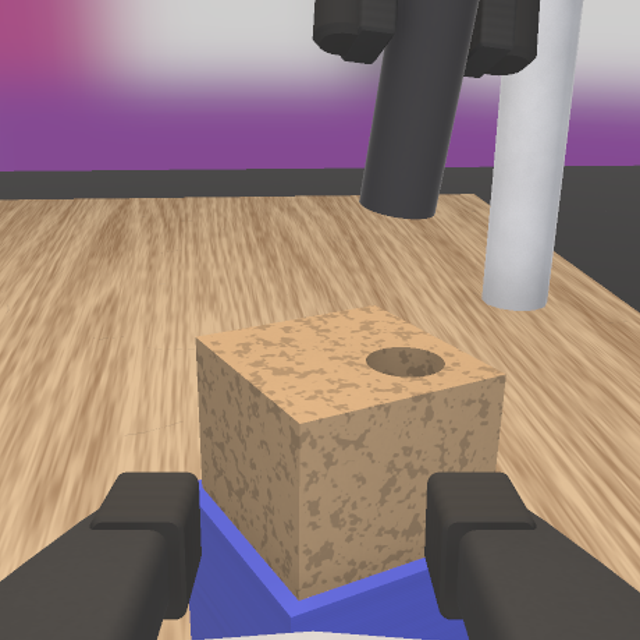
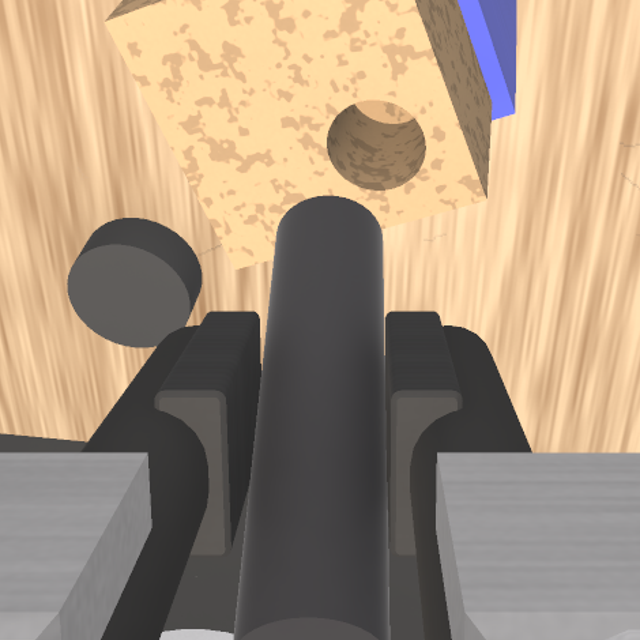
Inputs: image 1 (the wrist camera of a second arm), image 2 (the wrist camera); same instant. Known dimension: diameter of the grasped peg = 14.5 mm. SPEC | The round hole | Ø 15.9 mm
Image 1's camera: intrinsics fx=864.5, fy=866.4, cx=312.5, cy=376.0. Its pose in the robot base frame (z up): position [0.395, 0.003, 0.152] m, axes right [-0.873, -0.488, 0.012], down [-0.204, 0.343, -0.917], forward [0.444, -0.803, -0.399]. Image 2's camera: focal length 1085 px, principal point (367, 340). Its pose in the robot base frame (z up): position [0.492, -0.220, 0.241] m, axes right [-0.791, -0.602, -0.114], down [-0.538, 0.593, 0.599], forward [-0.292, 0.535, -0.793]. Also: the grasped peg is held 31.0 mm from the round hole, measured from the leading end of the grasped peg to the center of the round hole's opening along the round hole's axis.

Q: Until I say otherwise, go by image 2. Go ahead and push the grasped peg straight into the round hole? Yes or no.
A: No. Tilt the grasped peg's back end 7° left and 3° closer to the camera, pivoting on its leading end. Move the grasped peg 3 mm right and 1 mm farther from the camera. Then slide it straight in.
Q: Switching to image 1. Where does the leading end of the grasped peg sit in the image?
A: (397, 206)
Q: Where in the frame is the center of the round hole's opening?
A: (405, 361)
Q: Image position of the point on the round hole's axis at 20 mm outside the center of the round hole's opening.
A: (411, 265)
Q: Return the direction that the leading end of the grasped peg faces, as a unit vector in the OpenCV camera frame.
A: [-0.14, 0.88, 0.45]
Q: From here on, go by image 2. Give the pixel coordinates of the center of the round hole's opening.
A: (376, 146)
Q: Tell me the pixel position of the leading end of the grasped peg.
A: (329, 239)
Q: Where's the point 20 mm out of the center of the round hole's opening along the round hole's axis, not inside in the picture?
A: (361, 209)
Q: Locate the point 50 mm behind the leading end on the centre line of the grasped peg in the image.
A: (316, 534)
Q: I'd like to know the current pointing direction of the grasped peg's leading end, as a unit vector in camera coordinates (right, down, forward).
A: [0.00, -0.67, 0.75]
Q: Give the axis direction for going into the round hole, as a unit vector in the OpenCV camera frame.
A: [0.11, -0.60, 0.79]
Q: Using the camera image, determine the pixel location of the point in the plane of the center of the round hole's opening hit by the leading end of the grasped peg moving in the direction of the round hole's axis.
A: (357, 137)
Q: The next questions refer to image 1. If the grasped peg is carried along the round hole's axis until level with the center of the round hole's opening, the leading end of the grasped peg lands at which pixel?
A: (389, 359)
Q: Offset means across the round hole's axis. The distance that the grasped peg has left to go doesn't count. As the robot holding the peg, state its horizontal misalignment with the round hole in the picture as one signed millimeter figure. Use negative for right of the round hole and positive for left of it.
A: +3 mm
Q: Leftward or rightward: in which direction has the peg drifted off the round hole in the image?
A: Leftward
